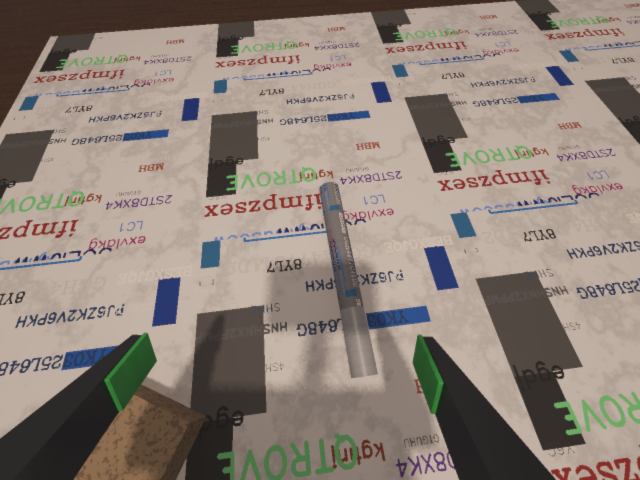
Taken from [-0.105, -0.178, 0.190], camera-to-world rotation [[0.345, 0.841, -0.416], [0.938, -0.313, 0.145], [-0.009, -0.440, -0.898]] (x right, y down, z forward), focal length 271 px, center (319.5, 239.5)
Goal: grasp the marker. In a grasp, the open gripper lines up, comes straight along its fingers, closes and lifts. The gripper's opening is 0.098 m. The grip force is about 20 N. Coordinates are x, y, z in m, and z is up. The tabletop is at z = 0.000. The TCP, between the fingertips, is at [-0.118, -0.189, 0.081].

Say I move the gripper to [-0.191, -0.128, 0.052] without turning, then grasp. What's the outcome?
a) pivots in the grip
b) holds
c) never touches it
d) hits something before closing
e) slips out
c

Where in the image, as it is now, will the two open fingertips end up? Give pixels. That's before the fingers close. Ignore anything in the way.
[270, 195] and [429, 195]

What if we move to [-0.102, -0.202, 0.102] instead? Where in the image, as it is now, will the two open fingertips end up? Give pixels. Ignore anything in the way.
[66, 414] and [422, 418]

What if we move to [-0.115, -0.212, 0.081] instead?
[87, 379] and [361, 381]

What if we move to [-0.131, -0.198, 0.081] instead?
[124, 321] and [375, 323]

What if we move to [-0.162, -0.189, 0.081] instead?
[144, 247] and [365, 247]

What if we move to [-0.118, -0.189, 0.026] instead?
[208, 355] and [384, 356]

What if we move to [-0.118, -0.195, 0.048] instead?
[177, 358] and [380, 359]

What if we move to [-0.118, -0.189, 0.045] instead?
[194, 353] and [391, 354]
